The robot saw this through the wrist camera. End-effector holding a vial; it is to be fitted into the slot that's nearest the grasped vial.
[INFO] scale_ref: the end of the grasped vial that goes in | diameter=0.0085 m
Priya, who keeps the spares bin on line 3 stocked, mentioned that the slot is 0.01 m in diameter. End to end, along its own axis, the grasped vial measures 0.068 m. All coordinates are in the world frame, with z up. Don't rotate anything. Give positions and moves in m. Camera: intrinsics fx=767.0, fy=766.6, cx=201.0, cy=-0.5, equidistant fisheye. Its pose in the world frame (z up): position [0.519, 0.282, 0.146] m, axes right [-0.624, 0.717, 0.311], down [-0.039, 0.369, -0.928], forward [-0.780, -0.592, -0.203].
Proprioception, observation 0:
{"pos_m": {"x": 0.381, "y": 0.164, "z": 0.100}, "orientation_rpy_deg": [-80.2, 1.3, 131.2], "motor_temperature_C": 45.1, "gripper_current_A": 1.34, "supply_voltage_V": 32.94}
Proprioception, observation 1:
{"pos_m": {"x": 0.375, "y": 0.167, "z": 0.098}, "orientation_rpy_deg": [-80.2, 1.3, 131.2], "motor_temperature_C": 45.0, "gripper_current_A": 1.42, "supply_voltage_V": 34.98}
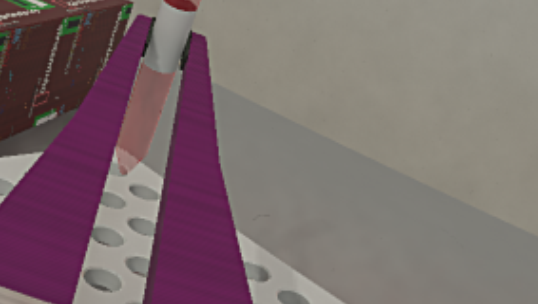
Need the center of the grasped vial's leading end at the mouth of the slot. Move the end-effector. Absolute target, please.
{"x": 0.372, "y": 0.166, "z": 0.076}
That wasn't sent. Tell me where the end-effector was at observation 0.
{"x": 0.381, "y": 0.164, "z": 0.100}
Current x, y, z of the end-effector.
{"x": 0.375, "y": 0.167, "z": 0.098}
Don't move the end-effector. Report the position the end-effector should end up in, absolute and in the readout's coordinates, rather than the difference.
{"x": 0.375, "y": 0.167, "z": 0.098}
